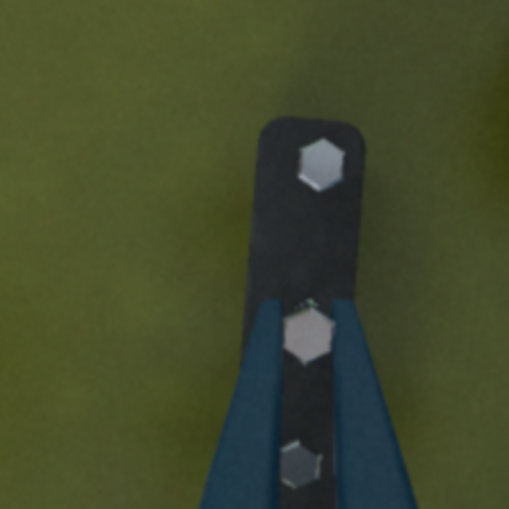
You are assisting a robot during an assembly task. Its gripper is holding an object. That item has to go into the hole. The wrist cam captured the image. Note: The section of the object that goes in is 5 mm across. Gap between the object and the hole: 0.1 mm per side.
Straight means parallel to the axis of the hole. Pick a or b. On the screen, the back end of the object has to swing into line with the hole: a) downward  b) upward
b
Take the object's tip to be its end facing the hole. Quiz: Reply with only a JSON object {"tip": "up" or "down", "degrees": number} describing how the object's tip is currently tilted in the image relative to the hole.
{"tip": "up", "degrees": 2}
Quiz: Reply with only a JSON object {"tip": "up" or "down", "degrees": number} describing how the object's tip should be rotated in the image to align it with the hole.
{"tip": "down", "degrees": 2}
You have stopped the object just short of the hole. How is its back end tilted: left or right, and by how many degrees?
Left, 2°
